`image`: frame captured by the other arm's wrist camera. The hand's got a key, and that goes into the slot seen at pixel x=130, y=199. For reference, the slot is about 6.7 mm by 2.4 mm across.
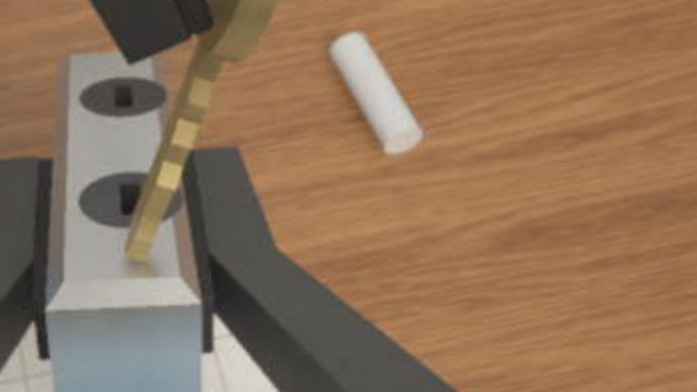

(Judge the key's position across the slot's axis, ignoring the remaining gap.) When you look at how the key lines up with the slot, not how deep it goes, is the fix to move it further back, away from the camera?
Yes

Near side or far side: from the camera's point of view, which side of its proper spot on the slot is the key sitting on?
Near side

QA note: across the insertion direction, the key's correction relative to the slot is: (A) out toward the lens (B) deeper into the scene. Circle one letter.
B

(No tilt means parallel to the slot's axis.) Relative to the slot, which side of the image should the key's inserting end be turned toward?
Right

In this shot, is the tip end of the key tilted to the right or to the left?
It's tilted to the left.

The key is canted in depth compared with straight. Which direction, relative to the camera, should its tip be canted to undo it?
Away from the camera
